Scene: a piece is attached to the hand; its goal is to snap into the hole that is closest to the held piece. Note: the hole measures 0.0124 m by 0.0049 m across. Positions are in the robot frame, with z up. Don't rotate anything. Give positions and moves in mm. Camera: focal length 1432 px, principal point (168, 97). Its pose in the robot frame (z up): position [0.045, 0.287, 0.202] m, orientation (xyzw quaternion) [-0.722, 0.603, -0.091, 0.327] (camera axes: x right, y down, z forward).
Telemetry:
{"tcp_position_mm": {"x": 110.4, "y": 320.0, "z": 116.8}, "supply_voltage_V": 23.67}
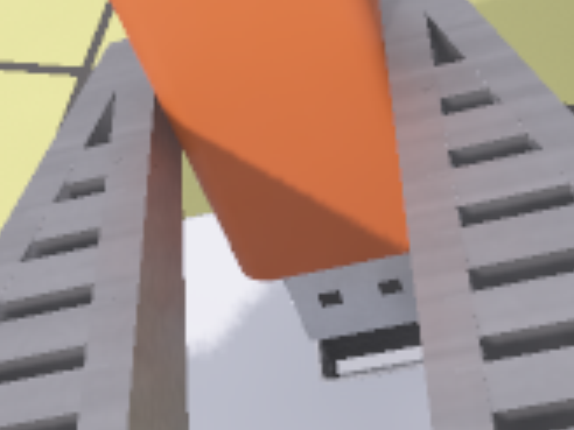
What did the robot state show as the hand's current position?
{"x": 110.4, "y": 320.0, "z": 116.8}
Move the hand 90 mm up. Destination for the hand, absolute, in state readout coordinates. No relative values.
{"x": 110.4, "y": 320.0, "z": 206.8}
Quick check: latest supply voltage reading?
23.67 V
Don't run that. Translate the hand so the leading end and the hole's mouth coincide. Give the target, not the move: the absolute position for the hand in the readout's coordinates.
{"x": 110.5, "y": 320.0, "z": 109.6}
